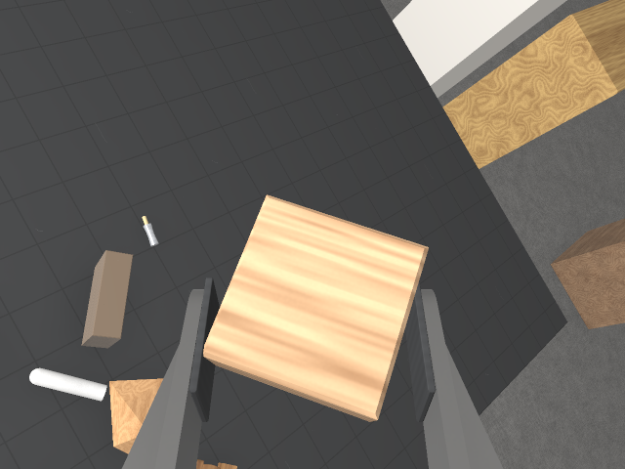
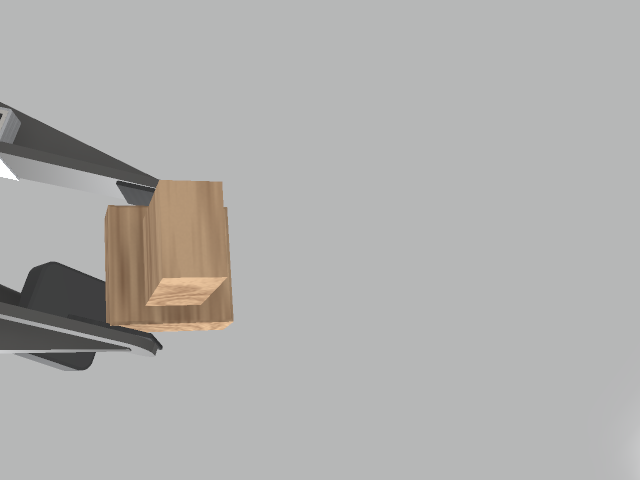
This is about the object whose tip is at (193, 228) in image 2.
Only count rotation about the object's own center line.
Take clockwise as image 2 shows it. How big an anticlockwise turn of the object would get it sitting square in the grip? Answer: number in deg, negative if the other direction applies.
-19

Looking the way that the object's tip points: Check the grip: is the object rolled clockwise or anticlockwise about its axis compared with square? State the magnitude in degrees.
19° clockwise

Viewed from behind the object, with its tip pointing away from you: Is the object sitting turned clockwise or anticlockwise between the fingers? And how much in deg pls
19° clockwise

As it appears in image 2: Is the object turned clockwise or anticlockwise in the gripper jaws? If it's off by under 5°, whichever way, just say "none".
anticlockwise
